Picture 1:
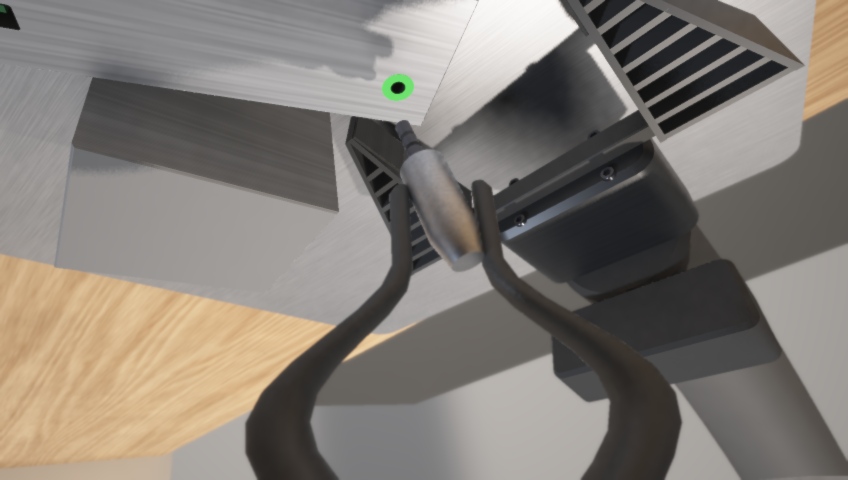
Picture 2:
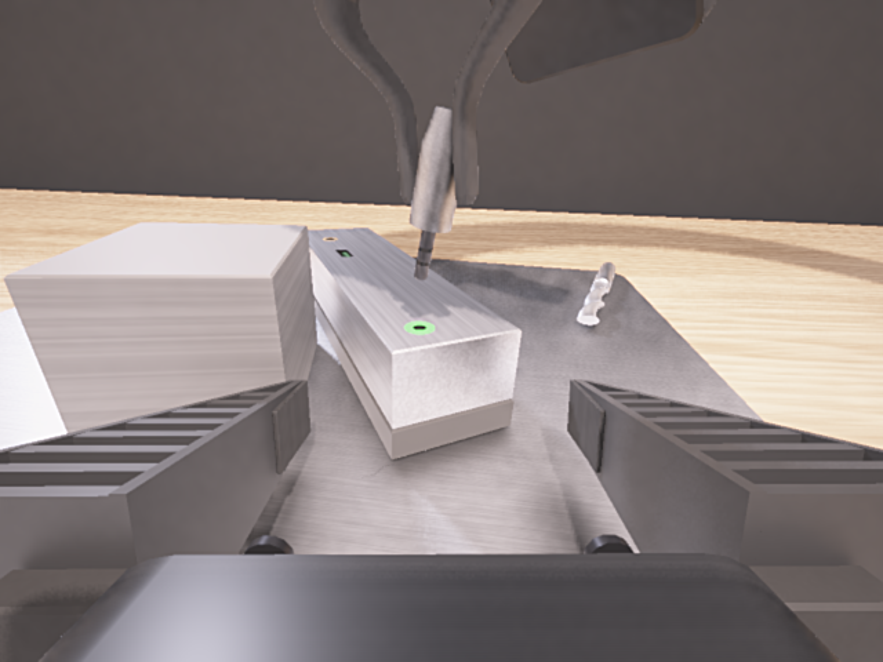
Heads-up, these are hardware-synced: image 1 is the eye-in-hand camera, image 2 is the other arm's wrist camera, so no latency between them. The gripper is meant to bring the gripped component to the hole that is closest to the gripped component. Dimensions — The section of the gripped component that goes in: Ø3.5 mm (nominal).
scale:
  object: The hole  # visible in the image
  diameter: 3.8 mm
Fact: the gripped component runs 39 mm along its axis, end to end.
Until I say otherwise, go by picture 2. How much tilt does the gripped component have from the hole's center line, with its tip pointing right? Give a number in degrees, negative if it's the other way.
-8
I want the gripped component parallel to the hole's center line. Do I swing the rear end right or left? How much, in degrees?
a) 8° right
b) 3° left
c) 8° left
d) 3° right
c
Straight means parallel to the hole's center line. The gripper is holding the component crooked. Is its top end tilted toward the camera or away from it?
toward
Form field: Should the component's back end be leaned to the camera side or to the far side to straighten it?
The back end should be leaned 6° to the far side.
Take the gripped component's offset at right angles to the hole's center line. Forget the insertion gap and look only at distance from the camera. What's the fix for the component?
Move it toward the camera.
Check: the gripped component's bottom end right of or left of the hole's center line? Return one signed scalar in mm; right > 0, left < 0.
0
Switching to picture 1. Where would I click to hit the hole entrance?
[398, 87]
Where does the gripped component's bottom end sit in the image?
[401, 124]
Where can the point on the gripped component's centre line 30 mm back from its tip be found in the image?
[450, 225]
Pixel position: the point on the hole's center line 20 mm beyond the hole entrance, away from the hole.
[410, 147]
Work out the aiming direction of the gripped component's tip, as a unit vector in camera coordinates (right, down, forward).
[-0.34, -0.79, 0.51]
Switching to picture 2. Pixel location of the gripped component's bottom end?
[420, 278]
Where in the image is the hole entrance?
[419, 327]
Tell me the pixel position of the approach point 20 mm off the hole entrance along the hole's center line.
[421, 253]
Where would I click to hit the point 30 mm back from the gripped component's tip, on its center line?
[443, 154]
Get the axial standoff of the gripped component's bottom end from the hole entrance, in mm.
13 mm
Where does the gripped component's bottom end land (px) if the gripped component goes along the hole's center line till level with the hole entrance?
[418, 325]
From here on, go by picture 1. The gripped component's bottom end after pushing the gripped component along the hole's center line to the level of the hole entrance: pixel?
[393, 86]
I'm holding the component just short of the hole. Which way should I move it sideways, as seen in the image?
Right.
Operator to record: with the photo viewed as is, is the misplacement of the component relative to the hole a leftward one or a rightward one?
Leftward
